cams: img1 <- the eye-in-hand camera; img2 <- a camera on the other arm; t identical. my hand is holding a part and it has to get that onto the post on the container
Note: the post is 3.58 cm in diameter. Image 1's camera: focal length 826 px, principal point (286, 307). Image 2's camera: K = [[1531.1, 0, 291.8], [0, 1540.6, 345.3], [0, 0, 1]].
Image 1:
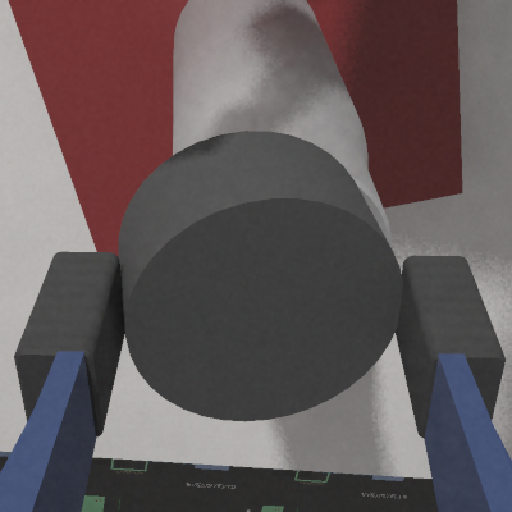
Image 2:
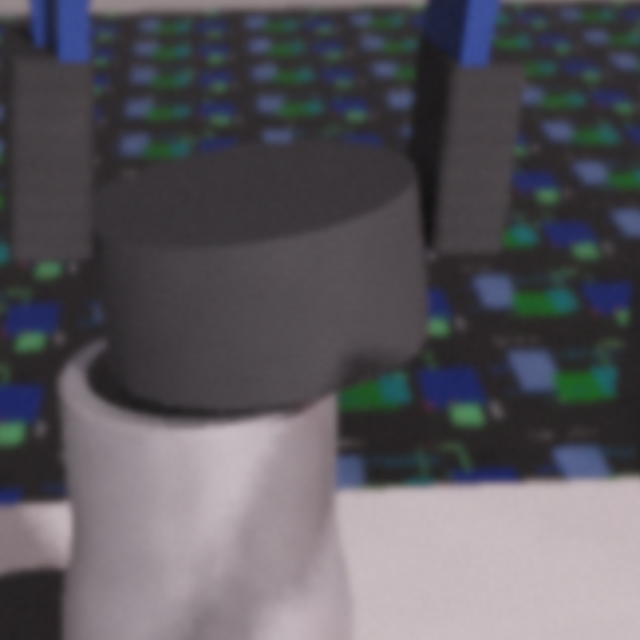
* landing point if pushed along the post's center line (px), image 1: (243, 226)
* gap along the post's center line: 5.9 mm
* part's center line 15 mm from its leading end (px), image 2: (253, 225)
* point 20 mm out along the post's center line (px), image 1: (304, 328)

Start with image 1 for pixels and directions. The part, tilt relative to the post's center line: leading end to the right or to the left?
left

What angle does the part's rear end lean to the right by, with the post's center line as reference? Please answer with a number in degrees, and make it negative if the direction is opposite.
5

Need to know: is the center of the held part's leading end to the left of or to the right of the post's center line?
left

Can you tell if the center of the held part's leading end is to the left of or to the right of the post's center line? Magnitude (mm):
left, 7.0 mm
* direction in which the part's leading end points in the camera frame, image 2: [0.12, 0.91, 0.39]
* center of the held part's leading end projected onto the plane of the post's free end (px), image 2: (270, 382)

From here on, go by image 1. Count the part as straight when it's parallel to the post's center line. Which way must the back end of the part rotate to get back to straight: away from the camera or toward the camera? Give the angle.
Toward the camera, 3°

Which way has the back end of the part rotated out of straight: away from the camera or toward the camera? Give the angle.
Away from the camera, 3°

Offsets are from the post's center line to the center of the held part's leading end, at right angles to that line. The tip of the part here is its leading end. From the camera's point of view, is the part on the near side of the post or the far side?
The near side.

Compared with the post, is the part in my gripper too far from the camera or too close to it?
It's too close to the camera.
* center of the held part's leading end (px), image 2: (269, 339)
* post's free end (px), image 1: (290, 257)
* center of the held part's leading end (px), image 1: (245, 244)
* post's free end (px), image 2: (198, 369)
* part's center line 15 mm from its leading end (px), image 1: (262, 301)
